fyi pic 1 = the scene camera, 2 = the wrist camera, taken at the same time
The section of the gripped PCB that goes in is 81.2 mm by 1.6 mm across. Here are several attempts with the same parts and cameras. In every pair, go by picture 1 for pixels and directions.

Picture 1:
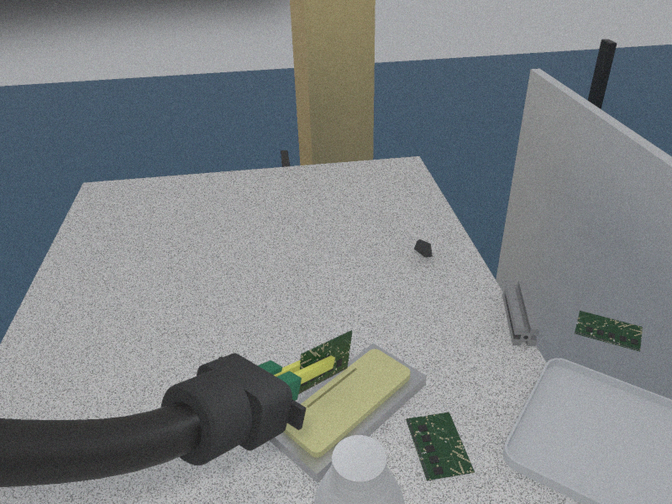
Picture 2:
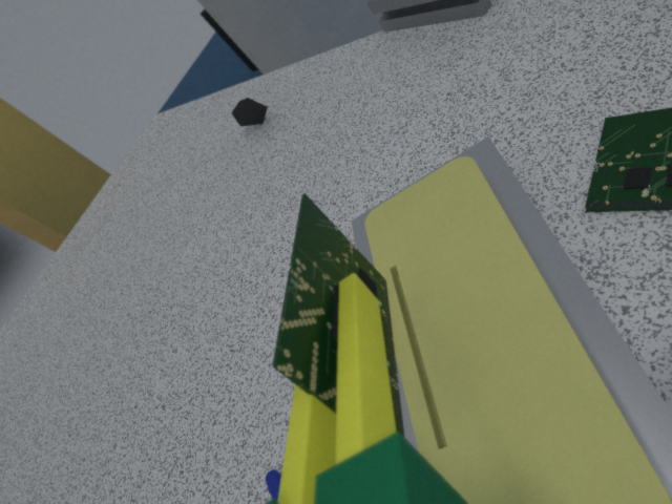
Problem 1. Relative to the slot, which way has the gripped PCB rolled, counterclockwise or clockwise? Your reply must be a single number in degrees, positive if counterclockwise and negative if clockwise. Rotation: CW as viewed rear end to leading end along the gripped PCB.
0

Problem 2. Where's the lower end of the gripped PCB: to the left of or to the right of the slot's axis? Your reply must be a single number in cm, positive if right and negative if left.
-1.08

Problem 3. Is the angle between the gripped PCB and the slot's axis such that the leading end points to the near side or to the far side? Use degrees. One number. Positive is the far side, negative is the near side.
-11

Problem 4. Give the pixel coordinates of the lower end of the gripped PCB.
(323, 380)

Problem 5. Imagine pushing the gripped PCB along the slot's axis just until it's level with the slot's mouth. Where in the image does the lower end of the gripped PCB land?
(323, 393)

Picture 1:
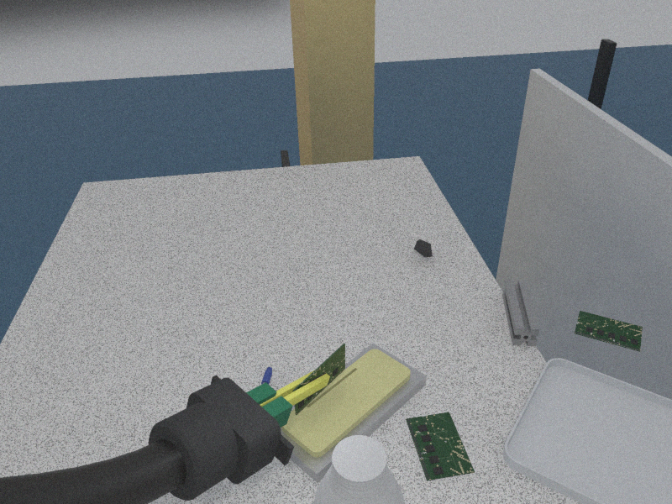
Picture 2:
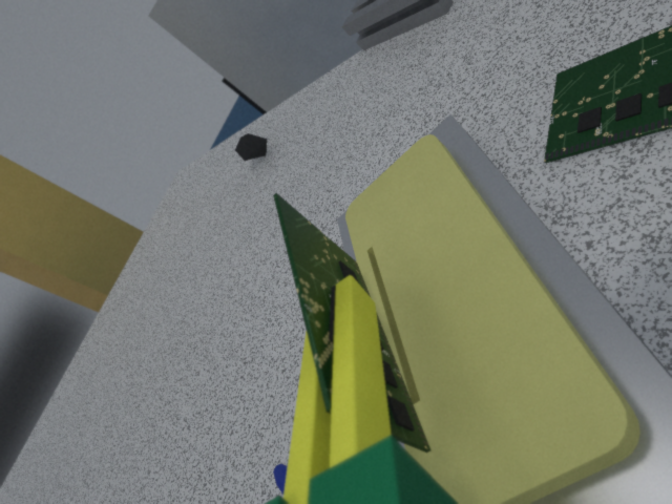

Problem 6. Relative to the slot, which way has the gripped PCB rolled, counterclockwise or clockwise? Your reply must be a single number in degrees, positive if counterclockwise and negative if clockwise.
2

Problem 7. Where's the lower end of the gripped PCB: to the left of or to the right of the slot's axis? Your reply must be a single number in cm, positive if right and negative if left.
-1.39

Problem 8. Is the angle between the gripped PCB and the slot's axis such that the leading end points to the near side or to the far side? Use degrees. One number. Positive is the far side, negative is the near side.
12

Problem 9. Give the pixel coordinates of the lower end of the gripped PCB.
(321, 391)

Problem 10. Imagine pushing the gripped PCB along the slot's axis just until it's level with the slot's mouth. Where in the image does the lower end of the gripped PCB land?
(321, 396)
